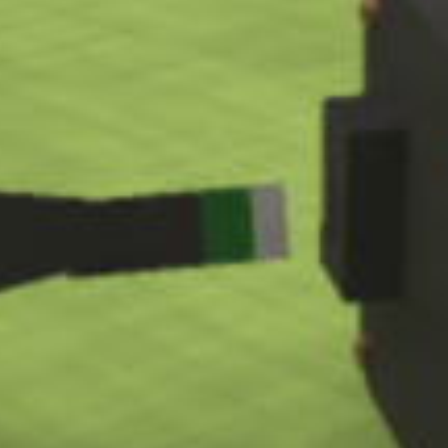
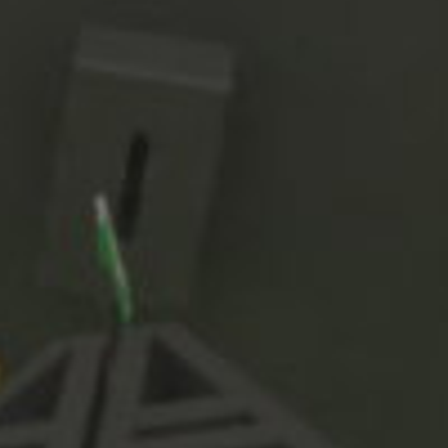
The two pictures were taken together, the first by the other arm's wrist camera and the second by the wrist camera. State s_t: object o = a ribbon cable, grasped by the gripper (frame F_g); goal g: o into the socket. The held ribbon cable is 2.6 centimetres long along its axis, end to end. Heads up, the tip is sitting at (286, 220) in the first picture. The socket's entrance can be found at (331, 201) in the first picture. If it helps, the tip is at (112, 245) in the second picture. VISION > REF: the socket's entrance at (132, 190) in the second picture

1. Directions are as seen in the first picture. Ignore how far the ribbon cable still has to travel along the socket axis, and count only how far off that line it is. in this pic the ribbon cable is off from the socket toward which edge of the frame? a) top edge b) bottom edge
b
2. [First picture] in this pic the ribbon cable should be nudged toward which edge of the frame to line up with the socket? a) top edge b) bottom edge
a
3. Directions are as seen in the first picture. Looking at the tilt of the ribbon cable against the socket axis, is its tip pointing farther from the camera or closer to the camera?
Farther
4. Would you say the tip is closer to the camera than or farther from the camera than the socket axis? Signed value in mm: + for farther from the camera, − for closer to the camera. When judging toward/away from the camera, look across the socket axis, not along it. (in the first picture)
1.6
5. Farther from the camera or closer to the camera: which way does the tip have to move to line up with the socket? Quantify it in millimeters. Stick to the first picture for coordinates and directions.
Closer, 1.6 mm
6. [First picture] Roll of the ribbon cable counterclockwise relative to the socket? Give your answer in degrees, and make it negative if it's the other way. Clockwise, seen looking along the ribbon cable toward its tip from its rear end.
22
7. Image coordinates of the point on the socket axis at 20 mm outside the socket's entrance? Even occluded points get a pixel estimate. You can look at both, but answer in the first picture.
(157, 217)
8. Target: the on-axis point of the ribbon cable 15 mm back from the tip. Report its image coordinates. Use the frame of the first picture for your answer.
(159, 232)
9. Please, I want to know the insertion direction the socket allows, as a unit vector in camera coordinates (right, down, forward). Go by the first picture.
[0.99, -0.10, 0.09]
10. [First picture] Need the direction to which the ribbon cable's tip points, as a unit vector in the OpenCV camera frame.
[0.98, -0.12, 0.18]
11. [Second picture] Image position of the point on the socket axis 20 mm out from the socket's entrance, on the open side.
(116, 332)
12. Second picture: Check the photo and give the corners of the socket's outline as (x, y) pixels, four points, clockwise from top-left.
(132, 134), (152, 137), (132, 245), (113, 242)
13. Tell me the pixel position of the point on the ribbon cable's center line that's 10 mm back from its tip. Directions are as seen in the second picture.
(117, 314)
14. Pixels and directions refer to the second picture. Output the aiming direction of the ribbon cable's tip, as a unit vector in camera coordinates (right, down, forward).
[0.00, -0.45, 0.89]
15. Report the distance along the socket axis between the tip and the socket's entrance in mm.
5.0 mm
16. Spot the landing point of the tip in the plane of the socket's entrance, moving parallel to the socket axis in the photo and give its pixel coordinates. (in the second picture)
(116, 212)
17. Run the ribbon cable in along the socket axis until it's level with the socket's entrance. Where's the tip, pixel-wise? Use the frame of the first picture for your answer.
(329, 216)
